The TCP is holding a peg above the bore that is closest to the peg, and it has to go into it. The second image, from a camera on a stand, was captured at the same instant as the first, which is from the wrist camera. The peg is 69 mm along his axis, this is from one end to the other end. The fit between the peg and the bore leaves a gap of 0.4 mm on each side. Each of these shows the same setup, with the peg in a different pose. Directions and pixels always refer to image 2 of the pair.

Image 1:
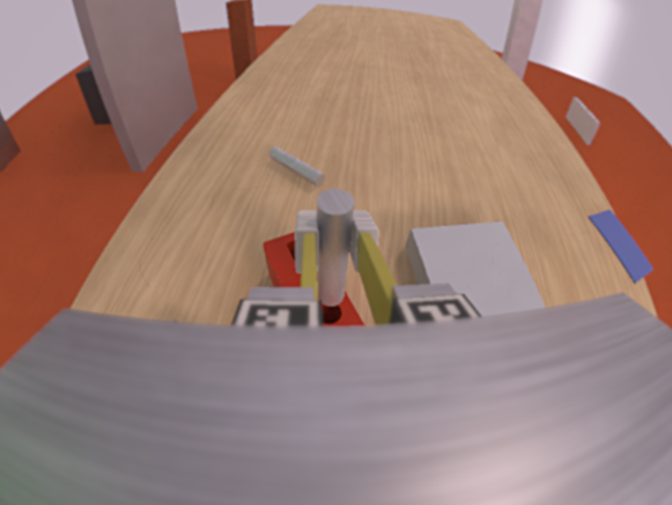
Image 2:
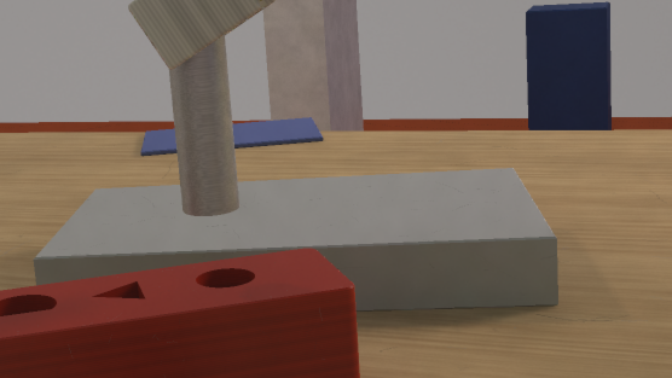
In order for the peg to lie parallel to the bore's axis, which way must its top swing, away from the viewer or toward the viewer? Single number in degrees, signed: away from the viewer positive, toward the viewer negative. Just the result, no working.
0.6

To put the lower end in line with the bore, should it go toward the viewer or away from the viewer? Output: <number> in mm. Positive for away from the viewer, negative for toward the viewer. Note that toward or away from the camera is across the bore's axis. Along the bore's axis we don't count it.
-0.8

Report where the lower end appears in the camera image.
(211, 208)

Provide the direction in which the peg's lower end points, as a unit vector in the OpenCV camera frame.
[0.10, 0.97, 0.21]

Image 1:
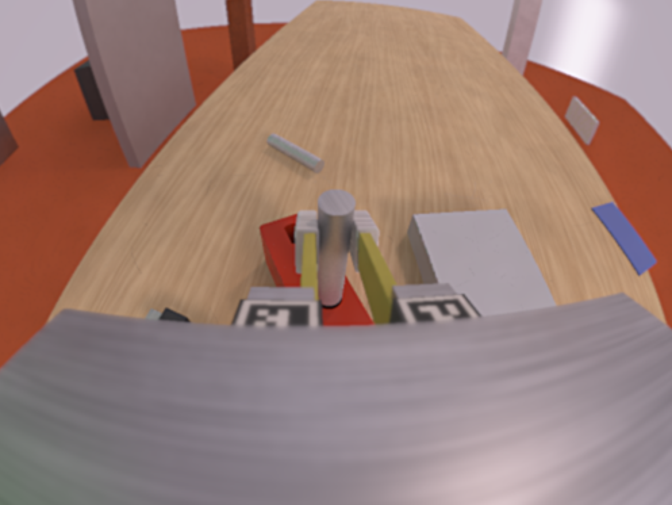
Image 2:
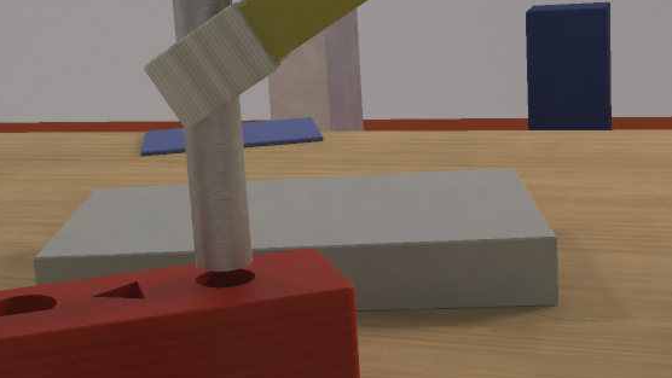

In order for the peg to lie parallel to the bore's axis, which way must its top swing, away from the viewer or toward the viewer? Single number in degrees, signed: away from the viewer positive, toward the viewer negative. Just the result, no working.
0.0

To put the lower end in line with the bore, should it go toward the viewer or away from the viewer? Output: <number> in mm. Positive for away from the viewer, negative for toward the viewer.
0.0

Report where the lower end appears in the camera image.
(224, 262)

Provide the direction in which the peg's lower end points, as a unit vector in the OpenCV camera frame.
[0.09, 0.98, 0.20]

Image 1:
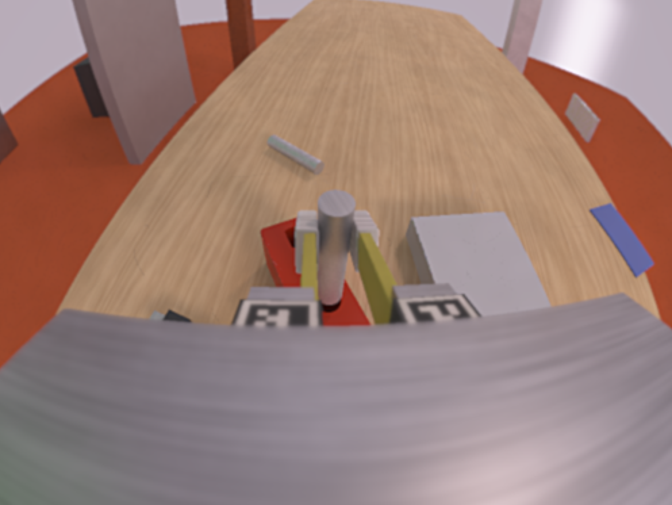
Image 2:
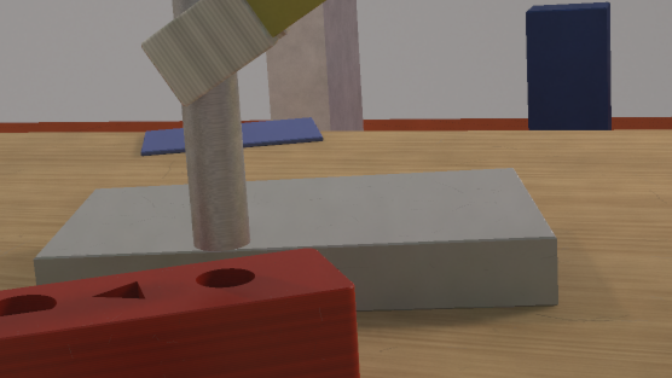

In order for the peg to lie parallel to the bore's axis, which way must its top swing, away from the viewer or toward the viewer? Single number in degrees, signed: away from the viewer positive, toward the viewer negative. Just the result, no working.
0.0

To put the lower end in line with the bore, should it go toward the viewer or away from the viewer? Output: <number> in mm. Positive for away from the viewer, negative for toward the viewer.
0.0

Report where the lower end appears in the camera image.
(222, 242)

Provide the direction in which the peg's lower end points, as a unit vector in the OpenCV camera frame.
[0.09, 0.98, 0.20]

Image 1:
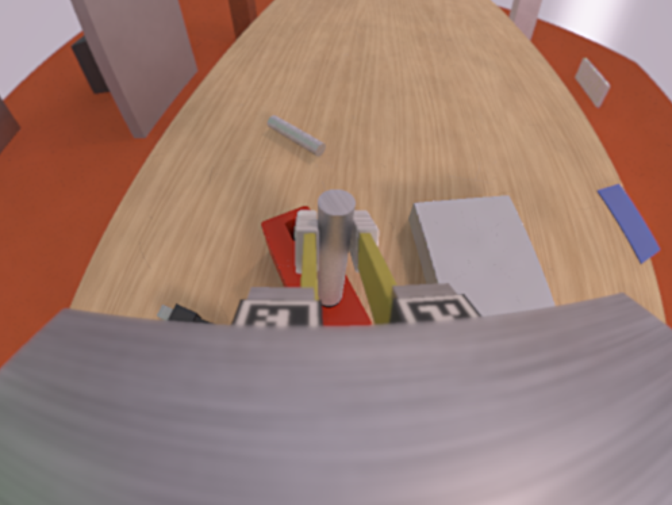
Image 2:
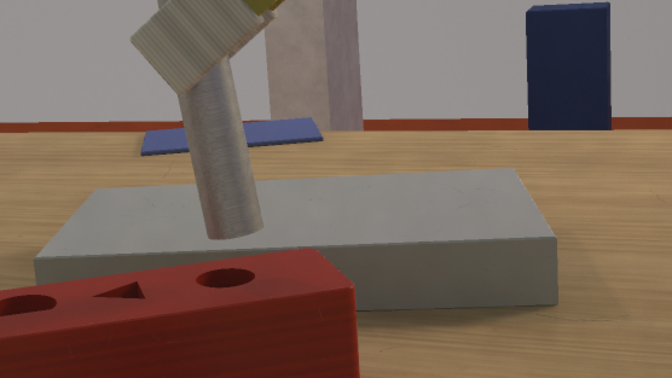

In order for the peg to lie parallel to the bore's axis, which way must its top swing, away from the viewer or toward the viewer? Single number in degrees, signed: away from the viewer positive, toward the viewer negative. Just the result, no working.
-3.9

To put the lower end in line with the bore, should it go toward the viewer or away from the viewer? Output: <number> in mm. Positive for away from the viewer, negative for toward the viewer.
0.7

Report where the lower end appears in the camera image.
(235, 231)

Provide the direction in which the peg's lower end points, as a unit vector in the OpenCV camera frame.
[0.21, 0.97, 0.13]
